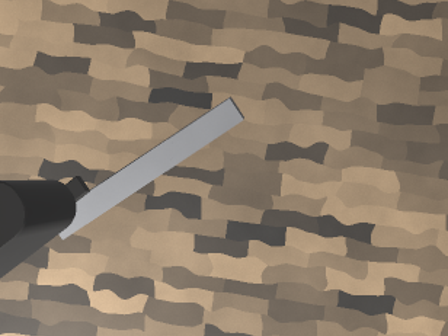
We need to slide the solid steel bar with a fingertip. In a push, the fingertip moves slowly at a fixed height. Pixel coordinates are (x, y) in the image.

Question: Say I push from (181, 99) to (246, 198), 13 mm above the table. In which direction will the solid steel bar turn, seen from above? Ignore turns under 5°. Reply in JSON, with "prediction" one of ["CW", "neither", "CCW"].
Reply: {"prediction": "CW"}
